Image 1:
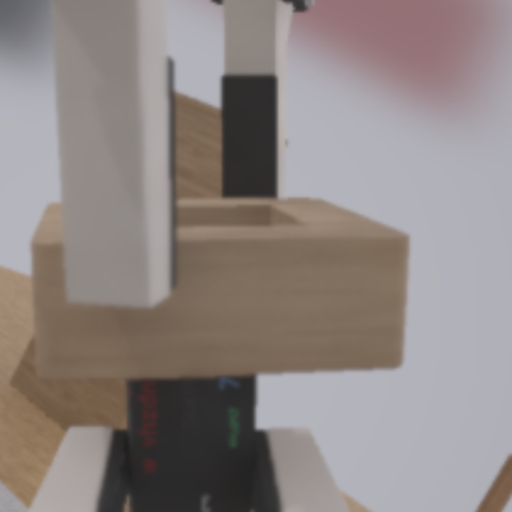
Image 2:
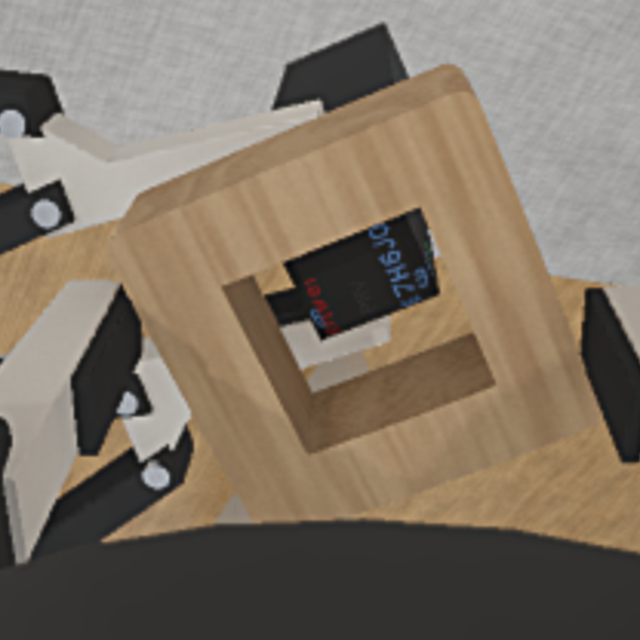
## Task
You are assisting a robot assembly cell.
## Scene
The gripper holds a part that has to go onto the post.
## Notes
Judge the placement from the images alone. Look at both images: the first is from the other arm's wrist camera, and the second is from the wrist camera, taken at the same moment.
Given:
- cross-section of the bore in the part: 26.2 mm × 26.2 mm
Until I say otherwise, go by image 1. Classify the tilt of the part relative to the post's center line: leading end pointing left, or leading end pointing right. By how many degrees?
right, 0.1°
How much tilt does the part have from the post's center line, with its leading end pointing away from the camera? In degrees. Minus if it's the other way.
-0.3
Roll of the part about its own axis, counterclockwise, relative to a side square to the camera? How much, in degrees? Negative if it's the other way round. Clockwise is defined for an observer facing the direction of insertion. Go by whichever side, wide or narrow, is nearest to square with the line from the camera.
7.4
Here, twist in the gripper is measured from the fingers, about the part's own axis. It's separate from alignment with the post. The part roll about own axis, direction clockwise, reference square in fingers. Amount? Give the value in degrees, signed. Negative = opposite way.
-23.8
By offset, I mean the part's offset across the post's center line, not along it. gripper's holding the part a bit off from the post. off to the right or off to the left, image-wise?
to the right
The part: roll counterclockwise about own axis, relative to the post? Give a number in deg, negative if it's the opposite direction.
0.0
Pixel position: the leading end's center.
(203, 328)
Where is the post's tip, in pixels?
(187, 330)
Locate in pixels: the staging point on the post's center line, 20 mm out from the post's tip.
(187, 201)
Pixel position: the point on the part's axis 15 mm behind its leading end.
(203, 232)
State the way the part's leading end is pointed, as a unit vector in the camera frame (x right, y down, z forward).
[0.02, 0.97, 0.23]
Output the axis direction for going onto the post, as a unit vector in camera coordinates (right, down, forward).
[0.02, 0.97, 0.24]
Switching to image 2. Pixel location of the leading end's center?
(360, 284)
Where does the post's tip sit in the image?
(354, 268)
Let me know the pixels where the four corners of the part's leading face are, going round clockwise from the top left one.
(127, 197), (458, 57), (580, 362), (274, 477)
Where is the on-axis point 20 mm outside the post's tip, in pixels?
(353, 329)
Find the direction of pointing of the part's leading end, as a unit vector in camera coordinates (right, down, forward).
[0.06, -0.26, 0.96]
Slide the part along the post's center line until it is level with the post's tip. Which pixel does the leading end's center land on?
(360, 283)
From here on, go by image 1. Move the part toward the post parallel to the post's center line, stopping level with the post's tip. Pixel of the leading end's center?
(203, 330)
